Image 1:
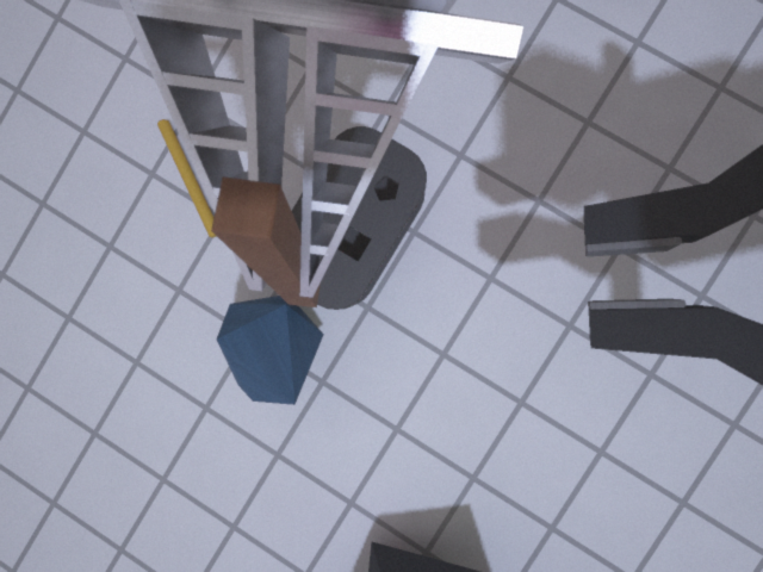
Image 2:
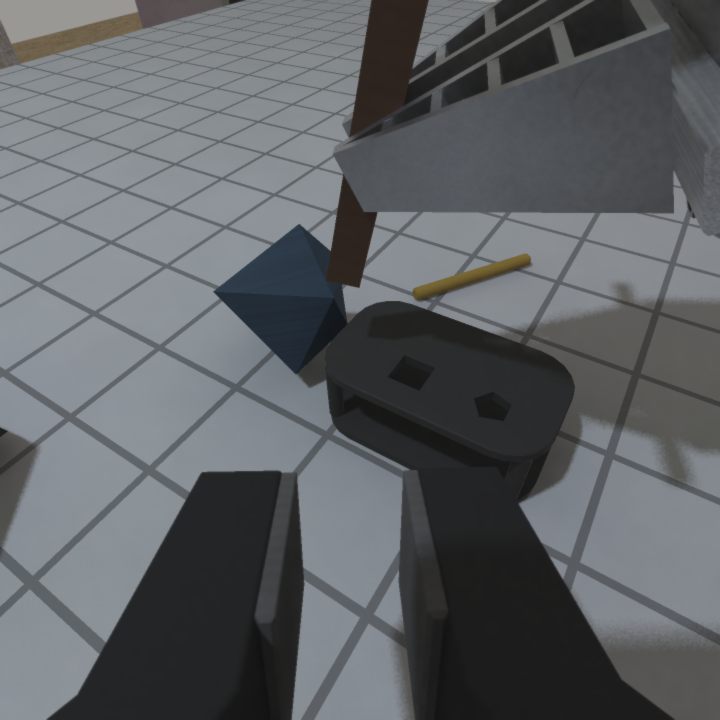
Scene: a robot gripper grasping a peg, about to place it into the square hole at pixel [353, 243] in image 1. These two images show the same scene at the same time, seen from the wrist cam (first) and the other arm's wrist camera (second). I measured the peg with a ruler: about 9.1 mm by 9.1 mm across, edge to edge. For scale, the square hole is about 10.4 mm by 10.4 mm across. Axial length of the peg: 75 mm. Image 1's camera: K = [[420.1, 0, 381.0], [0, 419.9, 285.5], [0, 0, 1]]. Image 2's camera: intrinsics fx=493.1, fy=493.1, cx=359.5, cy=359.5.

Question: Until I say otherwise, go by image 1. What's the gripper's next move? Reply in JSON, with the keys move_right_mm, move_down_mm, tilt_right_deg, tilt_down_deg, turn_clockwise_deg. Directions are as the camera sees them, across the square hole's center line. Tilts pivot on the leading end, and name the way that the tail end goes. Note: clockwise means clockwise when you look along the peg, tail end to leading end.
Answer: {"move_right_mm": 12.5, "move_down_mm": -18.8, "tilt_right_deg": -7, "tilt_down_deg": 11, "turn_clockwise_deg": 24}
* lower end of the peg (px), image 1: (305, 292)
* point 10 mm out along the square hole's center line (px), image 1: (349, 241)
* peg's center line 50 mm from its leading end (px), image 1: (276, 251)
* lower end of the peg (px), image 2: (345, 273)
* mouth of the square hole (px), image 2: (411, 372)
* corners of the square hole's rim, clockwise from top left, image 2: (404, 355), (435, 367), (419, 390), (387, 376)
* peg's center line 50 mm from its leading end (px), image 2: (383, 85)
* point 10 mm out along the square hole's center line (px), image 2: (413, 347)
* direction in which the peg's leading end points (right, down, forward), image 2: [-0.17, 0.59, 0.79]
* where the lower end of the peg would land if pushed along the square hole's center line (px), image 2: (348, 343)
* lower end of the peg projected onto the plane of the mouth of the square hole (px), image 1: (322, 291)

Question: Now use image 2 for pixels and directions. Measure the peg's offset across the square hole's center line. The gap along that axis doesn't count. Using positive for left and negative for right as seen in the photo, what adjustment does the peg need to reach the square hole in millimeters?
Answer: -19 mm

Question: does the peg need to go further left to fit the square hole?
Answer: no
